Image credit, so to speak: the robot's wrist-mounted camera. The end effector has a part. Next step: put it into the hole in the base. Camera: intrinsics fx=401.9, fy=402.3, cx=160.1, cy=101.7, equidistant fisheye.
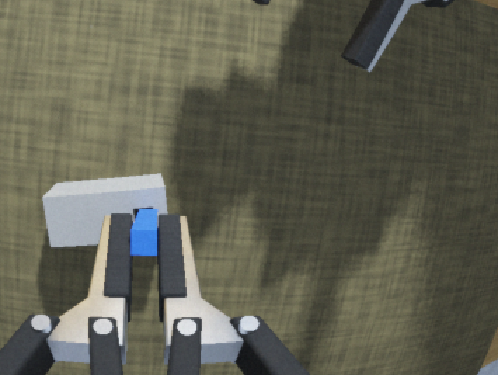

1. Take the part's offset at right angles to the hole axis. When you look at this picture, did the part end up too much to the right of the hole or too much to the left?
right
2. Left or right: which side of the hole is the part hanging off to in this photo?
right
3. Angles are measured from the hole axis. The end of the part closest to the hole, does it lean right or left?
It leans right.
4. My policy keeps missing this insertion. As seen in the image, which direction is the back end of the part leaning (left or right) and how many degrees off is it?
Left, 2 degrees
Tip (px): x=148, y=218
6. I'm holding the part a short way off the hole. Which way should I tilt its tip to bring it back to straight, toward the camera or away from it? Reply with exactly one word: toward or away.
toward
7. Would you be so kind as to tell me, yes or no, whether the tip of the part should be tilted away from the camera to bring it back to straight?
No
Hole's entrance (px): x=144, y=218
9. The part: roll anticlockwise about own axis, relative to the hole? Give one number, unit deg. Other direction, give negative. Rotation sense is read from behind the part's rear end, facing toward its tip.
-6
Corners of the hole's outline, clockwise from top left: x=132, y=209, x=152, y=207, x=154, y=226, x=135, y=228
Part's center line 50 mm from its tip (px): x=144, y=240
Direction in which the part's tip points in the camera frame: [-0.01, 0.15, 0.99]
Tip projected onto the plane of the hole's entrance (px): x=148, y=216
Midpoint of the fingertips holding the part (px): x=145, y=229
